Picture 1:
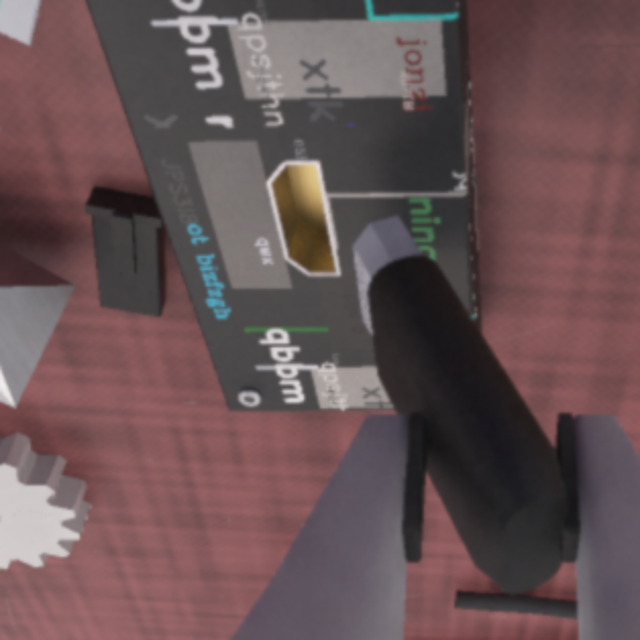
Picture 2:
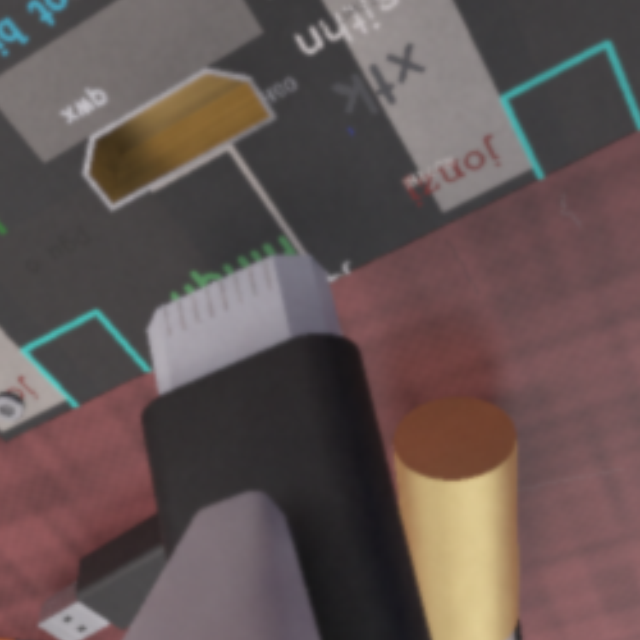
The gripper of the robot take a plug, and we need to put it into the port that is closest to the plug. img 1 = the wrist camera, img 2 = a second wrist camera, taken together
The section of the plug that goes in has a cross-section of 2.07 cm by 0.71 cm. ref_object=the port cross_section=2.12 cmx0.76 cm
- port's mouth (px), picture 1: (303, 221)
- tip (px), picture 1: (380, 276)
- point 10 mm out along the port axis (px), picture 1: (293, 262)
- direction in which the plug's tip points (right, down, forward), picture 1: [-0.41, -0.69, 0.59]
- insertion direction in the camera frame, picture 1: [0.02, -0.75, 0.66]
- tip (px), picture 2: (229, 294)
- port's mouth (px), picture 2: (169, 134)
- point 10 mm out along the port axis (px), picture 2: (163, 184)
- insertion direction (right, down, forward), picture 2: [-0.01, -0.75, 0.66]
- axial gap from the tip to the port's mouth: 13 mm
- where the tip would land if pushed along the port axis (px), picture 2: (232, 228)
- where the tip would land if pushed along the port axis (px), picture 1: (387, 222)

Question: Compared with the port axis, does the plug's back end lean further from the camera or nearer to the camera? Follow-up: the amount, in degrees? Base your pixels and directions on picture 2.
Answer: 21° further

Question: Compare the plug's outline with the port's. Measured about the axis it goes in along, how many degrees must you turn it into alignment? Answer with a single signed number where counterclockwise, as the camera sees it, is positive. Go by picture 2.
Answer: +2 degrees

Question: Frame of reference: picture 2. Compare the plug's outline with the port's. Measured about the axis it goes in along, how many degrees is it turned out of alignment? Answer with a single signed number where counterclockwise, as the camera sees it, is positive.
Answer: -2 degrees

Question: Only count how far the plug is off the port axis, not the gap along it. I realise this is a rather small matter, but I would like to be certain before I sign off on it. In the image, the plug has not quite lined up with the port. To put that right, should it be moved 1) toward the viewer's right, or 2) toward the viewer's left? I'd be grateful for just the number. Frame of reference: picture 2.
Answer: 2

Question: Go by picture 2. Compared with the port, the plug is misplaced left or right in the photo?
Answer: Right

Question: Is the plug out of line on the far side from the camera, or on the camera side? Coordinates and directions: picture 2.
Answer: On the far side from the camera, 11 mm.

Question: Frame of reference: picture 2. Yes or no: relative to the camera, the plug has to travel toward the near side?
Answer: Yes
